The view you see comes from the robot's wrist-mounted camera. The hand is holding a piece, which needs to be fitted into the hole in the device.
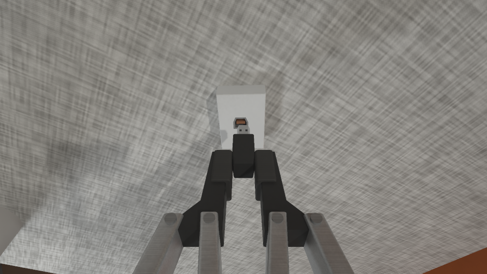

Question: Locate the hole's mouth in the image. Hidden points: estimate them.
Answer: (240, 123)
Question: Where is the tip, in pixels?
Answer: (243, 129)
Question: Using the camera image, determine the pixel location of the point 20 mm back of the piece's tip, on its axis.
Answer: (243, 150)
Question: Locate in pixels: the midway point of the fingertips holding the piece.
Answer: (243, 160)
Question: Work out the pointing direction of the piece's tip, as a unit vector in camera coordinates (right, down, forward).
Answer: [0.00, -0.63, 0.78]
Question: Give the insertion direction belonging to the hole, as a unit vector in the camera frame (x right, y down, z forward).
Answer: [0.00, -0.63, 0.78]
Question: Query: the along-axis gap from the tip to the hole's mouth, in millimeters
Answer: 22
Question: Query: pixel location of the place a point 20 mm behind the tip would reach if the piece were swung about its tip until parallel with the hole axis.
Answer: (243, 150)
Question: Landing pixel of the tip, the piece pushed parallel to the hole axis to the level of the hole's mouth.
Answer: (243, 110)
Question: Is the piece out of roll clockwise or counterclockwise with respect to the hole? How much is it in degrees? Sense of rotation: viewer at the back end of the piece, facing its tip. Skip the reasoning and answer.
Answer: 1° clockwise
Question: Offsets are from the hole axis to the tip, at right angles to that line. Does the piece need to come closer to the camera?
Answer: No.
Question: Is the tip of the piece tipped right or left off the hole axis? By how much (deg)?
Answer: 0°
